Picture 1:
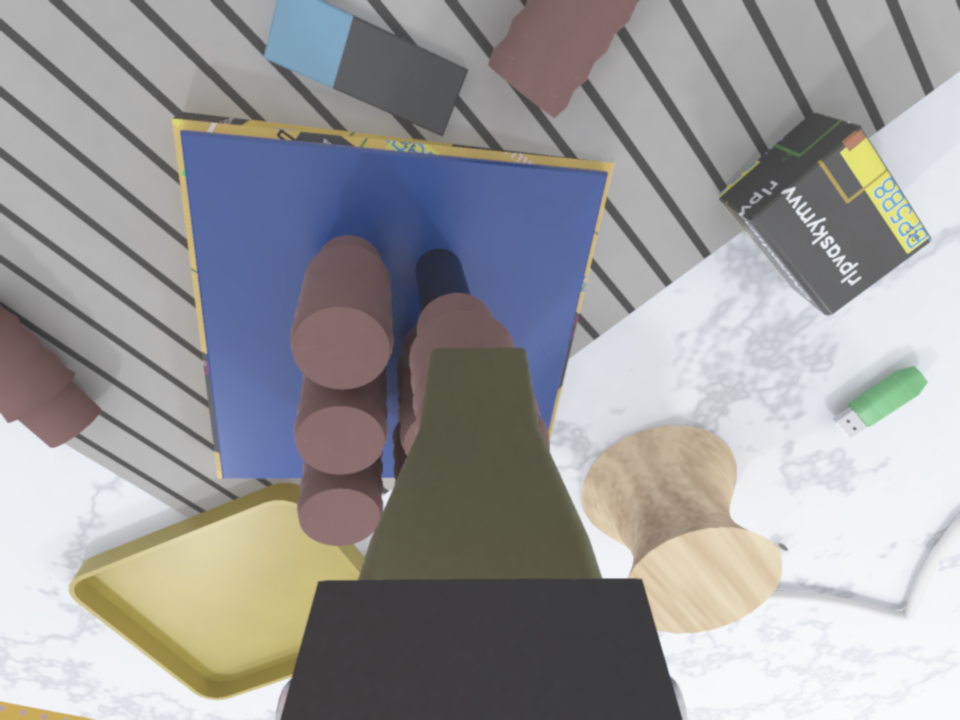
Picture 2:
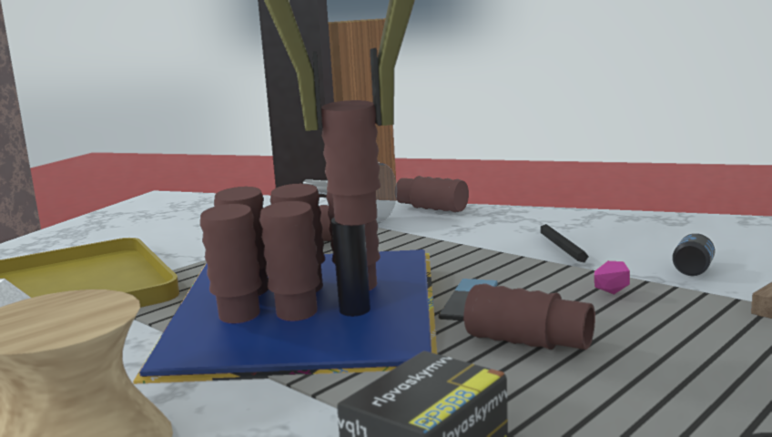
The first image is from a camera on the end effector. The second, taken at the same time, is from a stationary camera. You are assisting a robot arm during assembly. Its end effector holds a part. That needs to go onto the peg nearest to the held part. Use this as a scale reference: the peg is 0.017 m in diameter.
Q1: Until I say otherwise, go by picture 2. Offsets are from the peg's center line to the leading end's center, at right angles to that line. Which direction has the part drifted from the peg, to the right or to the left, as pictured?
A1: It has drifted to the right.
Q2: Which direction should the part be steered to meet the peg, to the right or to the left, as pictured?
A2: It should be steered to the left.
